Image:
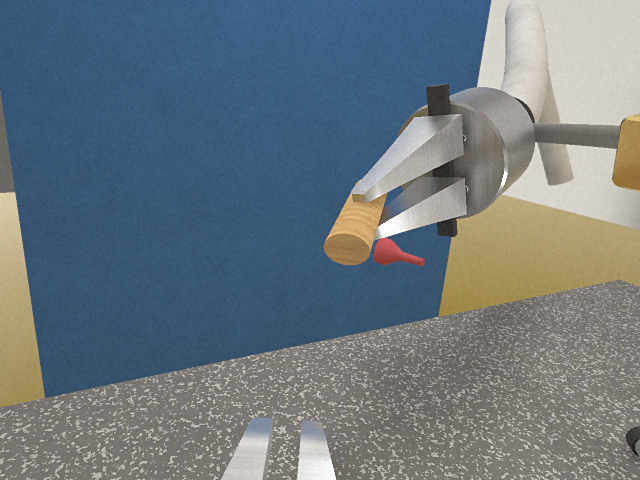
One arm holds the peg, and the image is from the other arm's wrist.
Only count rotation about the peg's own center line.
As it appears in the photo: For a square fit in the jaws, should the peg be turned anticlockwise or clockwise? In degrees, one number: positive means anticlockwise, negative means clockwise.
12
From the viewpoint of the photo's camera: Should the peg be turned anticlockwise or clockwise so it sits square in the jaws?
anticlockwise
